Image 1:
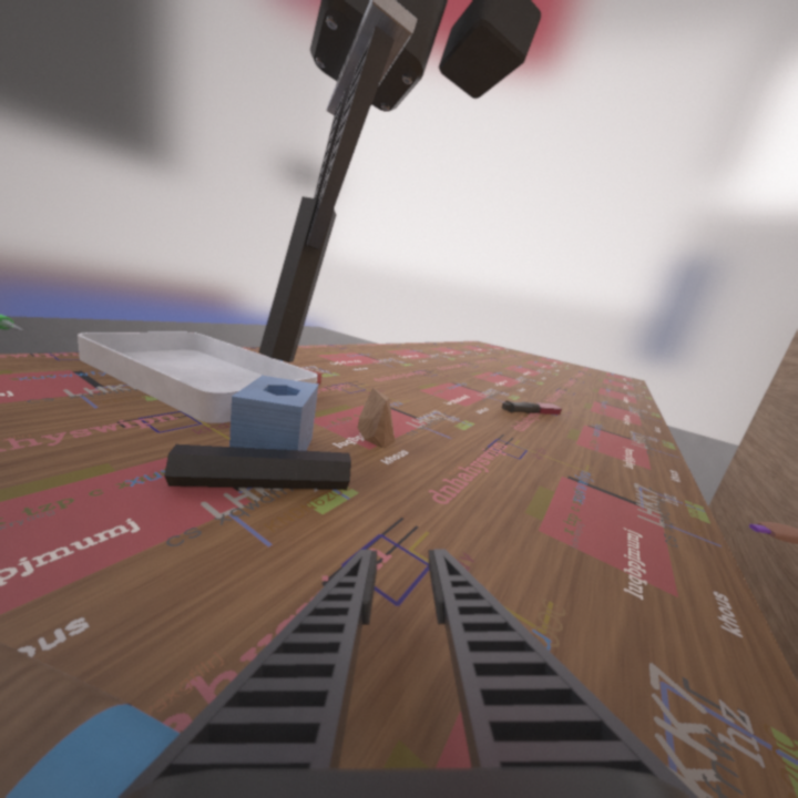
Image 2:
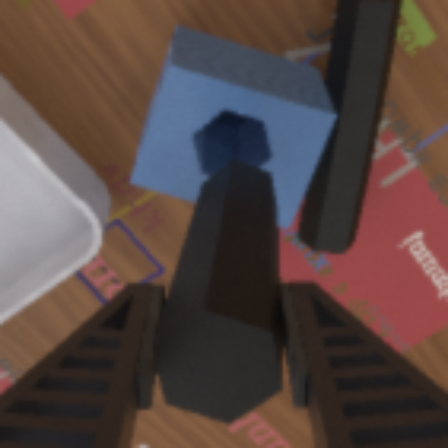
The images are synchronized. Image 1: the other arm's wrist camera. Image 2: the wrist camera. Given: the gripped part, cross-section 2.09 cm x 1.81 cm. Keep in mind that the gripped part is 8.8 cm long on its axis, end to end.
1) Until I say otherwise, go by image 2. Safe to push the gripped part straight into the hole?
Not yet. Tilt the gripped part's back end 3 degrees right and 11 degrees farther from the camera, pivoting on its tip. Shift the gripped part 1.2 mm left and 4.9 mm closer to the camera. Then guide it straight in.
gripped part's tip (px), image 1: (276, 357)
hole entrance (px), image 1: (282, 389)
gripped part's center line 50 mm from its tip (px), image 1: (300, 274)
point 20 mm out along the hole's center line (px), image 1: (284, 358)
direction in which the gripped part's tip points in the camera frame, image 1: [-0.32, 0.94, 0.14]
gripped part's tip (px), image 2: (240, 196)
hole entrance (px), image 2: (232, 147)
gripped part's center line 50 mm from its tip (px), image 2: (230, 272)
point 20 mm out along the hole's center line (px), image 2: (234, 179)
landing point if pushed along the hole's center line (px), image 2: (238, 163)
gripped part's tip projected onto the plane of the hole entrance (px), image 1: (273, 389)
